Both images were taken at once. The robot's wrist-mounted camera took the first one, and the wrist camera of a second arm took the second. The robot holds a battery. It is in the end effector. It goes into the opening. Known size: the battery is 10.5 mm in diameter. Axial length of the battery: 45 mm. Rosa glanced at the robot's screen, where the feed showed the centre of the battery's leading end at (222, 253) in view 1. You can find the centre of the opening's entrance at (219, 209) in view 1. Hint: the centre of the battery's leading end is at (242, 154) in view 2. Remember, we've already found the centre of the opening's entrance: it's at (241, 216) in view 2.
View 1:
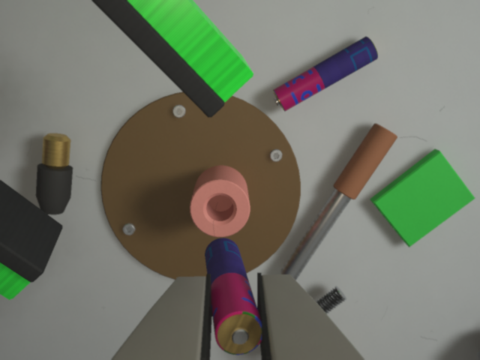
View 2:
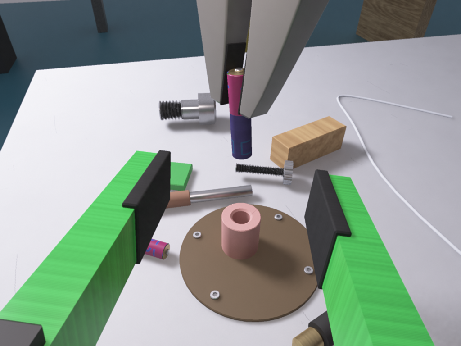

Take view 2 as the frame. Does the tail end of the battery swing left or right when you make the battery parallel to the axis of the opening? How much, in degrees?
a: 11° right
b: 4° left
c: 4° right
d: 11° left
c
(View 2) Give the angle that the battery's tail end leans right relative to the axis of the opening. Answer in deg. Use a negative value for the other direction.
-4
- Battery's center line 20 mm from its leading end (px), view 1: (228, 283)
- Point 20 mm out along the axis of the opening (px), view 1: (218, 226)
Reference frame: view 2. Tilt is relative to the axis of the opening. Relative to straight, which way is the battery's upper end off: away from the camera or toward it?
Its upper end is off away from the camera.
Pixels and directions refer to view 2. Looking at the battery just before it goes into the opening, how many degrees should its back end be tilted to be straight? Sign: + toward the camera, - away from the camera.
+4°
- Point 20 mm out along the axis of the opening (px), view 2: (242, 191)
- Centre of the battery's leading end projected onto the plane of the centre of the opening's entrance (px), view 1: (223, 209)
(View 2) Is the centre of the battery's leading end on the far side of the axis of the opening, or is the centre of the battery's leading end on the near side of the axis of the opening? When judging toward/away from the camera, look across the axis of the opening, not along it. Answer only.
Far side
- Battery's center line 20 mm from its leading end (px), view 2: (240, 120)
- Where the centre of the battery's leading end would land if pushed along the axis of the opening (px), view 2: (239, 214)
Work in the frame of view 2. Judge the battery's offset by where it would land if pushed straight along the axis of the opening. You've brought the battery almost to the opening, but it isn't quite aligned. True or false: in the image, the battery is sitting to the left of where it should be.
True
